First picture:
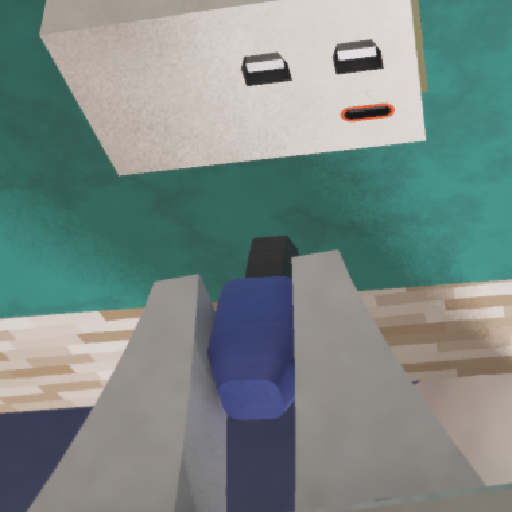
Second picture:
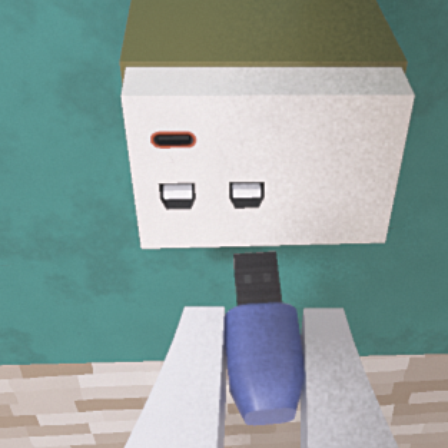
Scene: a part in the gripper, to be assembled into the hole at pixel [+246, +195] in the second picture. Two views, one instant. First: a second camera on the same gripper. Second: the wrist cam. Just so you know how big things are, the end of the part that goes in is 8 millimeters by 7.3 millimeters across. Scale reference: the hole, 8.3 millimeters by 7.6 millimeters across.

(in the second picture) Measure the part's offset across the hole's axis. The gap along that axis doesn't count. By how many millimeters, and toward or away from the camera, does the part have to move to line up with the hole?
7.9 mm away from the camera.
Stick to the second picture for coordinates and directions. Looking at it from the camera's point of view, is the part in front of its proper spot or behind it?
front
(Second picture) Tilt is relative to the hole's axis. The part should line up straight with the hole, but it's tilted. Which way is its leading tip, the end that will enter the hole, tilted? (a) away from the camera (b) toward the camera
b
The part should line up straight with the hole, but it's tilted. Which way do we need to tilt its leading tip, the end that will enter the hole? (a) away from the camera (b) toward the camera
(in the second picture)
a
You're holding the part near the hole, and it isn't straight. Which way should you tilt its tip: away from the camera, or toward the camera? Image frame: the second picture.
away
